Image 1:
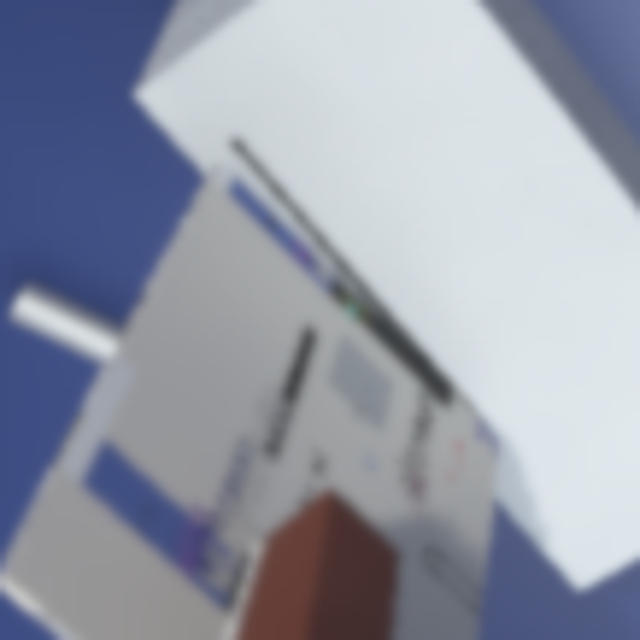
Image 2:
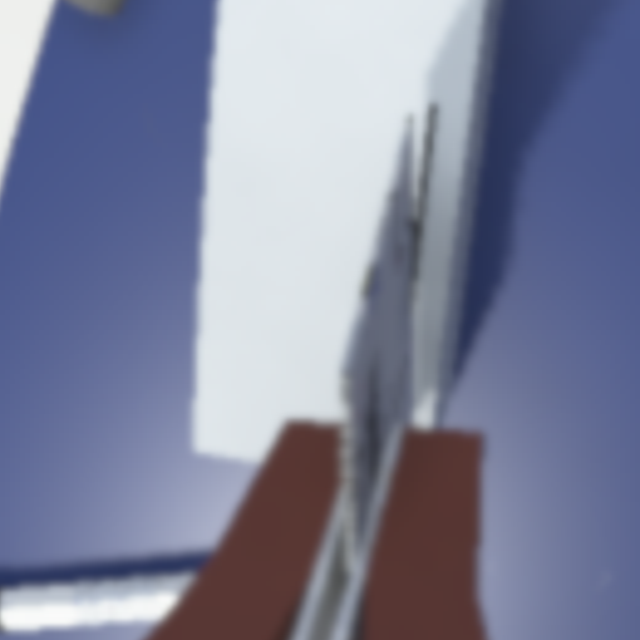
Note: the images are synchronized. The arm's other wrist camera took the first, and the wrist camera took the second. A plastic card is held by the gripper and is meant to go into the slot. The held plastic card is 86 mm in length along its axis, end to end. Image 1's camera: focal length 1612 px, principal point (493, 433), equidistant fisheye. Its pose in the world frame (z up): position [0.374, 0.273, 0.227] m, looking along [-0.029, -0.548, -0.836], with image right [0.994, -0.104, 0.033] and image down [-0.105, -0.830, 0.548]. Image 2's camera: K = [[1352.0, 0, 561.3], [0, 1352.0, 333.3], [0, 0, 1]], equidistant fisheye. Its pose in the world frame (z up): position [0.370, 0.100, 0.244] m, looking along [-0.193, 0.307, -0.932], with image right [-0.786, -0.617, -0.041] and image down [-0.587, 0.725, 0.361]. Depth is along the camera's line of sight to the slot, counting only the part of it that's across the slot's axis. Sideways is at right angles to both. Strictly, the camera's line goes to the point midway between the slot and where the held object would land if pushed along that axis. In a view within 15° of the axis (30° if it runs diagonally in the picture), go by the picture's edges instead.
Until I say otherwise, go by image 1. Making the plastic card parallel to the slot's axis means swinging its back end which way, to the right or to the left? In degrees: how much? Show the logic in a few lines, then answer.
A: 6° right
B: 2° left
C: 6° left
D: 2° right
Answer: Leading end at (363, 305)
30 mm back along its center line: (327, 428)
If it were straight, that would be at (354, 430)
The difference has a component of 26.9 px to the left
At about 8.68 px/mm, that's 26.9 / 8.68 = 3.1 mm
Its back end leans asin(3.1 / 30) = 6° that way, so its leading end points to the right
Answer: A
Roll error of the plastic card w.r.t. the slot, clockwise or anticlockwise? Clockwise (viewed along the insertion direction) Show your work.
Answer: Across its leading end, its midline runs from (225, 168) to (492, 433)
Matched to the slot, that would run from (239, 157) to (478, 442)
So it's rolled about 5° anticlockwise
Answer: Anticlockwise
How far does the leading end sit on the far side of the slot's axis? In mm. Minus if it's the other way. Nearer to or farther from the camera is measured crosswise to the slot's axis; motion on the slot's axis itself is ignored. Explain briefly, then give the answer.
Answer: Image 1: leading end at (363, 305), slot at (364, 289)
Image 2: leading end at (410, 276), slot at (413, 268)
Let g be the gap along the axis, d the offset away from image 1's camera, and s the offset to the right in image 1
s ≈ 0.0 mm
In image 1 it looks 2.0 mm out along the axis: 0.47 g + 0.88 d = 2.0
In image 2 it looks 1.4 mm out along the axis: 0.35 g - 0.85 d - 0.4 s = 1.4
Solving: g = 4.1 mm, d = 0.1 mm
Answer: 0.1
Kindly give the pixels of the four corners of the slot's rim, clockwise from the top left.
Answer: (231, 147), (241, 140), (486, 420), (477, 426)
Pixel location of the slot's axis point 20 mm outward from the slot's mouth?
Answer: (358, 366)
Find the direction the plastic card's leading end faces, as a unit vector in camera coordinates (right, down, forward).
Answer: [0.07, -0.54, 0.84]
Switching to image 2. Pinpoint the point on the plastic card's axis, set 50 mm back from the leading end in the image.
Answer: (382, 431)
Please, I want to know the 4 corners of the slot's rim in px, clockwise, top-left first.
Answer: (427, 108), (437, 109), (402, 415), (393, 414)
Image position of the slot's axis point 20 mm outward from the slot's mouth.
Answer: (394, 310)
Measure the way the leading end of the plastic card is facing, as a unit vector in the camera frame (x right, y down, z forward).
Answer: [-0.03, -0.43, 0.90]
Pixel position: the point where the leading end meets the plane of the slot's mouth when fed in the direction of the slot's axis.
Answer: (414, 267)
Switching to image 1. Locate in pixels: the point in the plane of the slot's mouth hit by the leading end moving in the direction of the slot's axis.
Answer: (364, 290)
